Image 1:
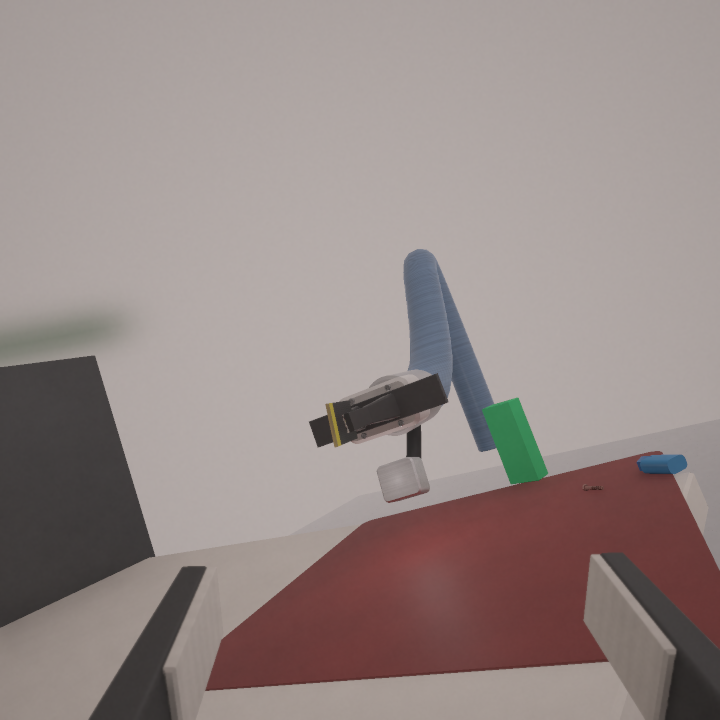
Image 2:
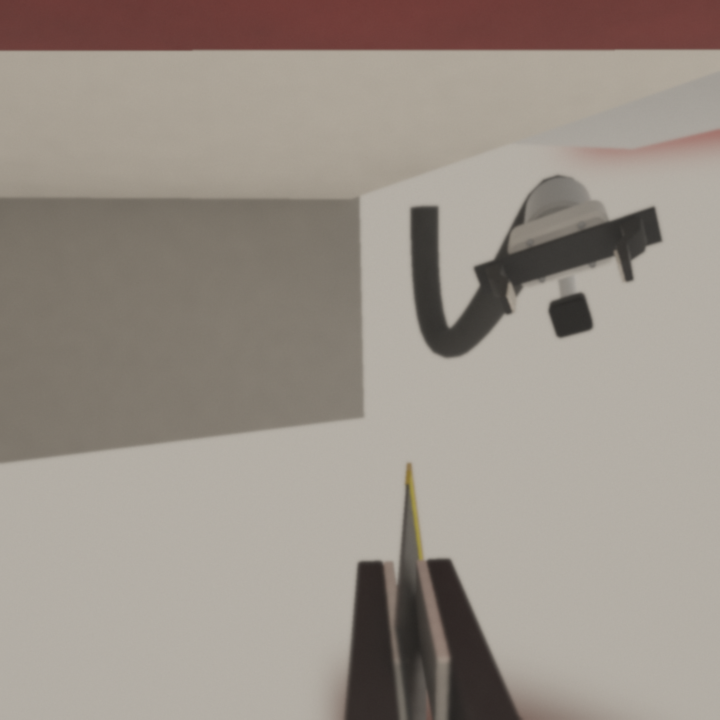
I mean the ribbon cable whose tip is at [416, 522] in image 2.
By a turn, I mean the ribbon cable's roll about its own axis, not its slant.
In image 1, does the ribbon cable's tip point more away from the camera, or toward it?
toward
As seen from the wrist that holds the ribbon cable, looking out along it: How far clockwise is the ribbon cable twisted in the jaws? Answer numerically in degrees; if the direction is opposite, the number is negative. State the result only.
-7.0
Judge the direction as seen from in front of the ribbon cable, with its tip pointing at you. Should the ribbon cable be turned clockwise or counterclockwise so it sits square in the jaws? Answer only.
counterclockwise
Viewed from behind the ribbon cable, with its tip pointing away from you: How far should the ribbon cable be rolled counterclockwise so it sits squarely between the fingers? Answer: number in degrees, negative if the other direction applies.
-7.0
